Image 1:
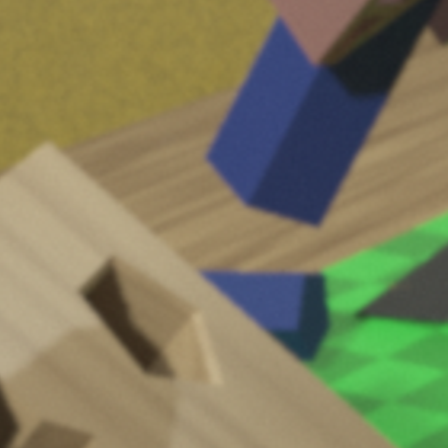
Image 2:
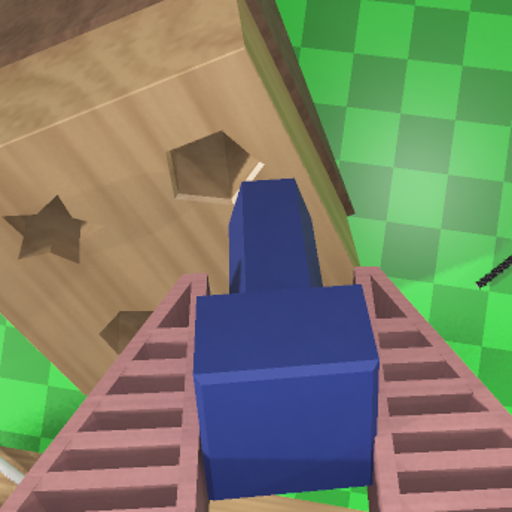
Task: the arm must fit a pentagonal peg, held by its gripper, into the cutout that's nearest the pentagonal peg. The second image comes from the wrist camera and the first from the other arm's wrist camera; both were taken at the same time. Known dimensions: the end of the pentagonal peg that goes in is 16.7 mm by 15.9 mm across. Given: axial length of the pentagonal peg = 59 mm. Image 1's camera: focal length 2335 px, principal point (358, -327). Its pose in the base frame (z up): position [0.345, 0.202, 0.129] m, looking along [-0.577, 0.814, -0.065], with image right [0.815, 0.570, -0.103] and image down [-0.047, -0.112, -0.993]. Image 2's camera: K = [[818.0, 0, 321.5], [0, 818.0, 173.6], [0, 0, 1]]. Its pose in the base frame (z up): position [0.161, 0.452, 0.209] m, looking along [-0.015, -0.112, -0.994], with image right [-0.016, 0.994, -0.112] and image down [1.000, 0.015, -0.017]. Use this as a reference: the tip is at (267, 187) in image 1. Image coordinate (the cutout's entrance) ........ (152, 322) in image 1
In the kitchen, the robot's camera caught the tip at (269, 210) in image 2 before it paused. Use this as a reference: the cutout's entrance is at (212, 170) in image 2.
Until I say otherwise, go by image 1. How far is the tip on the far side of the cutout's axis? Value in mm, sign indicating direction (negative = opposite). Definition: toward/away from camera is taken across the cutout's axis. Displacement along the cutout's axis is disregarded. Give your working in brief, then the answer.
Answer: Image 1: tip at (267, 187), cutout at (152, 322)
Image 2: tip at (269, 210), cutout at (212, 170)
Let g be the gap along the axis, d the offset away from image 1's camera, and s the offset to the right in image 1
s ≈ 0.4 mm
In image 1 it looks 21.3 mm out along the axis: 0.89 g + 0.46 d = 21.3
In image 2 it looks 10.4 mm across the axis (right is positive): 0.93 d + 0.36 s = 10.4
Solving: g = 18.2 mm, d = 11.0 mm
Final answer: 11.0
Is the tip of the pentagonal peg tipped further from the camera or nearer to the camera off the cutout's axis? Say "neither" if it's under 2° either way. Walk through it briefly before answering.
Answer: Tip at (267, 187)
10 mm back along its center line: (303, 119)
If it were straight, that would be at (316, 128)
The difference has a component of 0.2 px further from the camera
At about 3.01 px/mm, that's 0.2 / 3.01 = 0.1 mm
Its tail end leans asin(0.1 / 10) = 1° that way, so its tip points nearer to the camera
Final answer: neither
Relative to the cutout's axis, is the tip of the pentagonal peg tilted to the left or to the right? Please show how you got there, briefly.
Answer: Tip at (267, 187)
10 mm back along its center line: (303, 119)
If it were straight, that would be at (316, 128)
The difference has a component of 15.5 px to the left
At about 8.17 px/mm, that's 15.5 / 8.17 = 1.9 mm
Its tail end leans asin(1.9 / 10) = 11° that way, so its tip points to the right
Final answer: Right
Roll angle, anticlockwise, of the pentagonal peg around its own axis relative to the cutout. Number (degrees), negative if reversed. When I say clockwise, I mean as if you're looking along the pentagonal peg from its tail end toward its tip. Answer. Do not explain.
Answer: -20
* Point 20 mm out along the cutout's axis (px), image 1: (250, 203)
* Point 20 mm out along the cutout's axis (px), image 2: (219, 234)
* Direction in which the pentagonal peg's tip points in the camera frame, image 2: [-0.10, -0.50, 0.86]
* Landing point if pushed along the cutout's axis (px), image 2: (259, 153)
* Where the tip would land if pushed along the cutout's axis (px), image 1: (181, 292)
